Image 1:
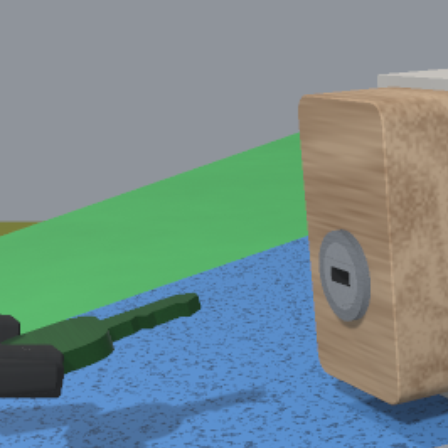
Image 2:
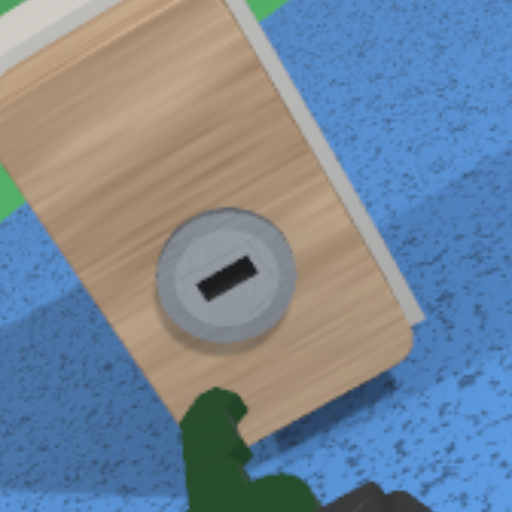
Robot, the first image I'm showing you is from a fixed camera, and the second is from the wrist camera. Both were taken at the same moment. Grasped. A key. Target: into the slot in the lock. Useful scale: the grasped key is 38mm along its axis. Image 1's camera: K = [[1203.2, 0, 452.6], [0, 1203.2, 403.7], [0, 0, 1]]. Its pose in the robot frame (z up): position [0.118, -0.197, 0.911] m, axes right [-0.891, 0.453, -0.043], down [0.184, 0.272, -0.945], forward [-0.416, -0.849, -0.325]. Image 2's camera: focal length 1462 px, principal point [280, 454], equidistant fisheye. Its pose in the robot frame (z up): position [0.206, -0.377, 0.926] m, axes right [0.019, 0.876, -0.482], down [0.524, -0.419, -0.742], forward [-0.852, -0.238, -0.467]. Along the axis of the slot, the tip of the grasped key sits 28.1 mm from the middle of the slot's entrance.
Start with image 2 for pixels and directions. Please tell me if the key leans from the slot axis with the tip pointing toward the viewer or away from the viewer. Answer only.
toward

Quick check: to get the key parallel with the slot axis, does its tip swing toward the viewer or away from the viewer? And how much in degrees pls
12° away

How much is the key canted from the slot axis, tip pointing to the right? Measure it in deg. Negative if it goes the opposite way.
2

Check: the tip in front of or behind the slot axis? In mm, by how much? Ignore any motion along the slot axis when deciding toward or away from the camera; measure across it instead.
2.7 mm behind

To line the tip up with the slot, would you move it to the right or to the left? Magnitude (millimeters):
4.7 mm right

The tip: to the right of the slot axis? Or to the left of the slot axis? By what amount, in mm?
4.7 mm left
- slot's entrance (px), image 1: [340, 276]
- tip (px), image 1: [198, 300]
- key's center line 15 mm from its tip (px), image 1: [122, 326]
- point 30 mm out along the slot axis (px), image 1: [198, 302]
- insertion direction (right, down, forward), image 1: [0.83, -0.21, 0.51]
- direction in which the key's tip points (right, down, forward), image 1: [0.86, -0.35, 0.36]
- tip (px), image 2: [213, 399]
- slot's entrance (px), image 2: [227, 278]
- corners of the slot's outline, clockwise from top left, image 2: [195, 283], [247, 254], [258, 273], [207, 302]
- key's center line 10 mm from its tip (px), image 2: [220, 456]
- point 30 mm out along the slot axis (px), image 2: [250, 376]
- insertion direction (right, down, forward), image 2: [-0.12, -0.47, 0.87]
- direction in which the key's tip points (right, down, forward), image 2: [-0.12, -0.64, 0.76]
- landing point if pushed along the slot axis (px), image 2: [195, 304]
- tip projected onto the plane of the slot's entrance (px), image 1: [328, 276]
